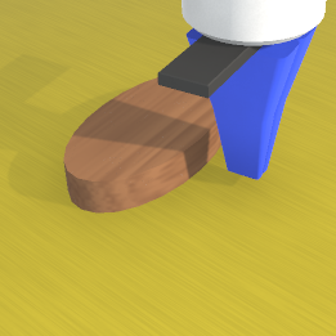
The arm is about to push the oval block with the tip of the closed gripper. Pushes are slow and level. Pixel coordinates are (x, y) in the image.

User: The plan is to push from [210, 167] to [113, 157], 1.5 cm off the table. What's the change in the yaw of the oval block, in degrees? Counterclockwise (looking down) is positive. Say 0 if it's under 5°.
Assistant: -35
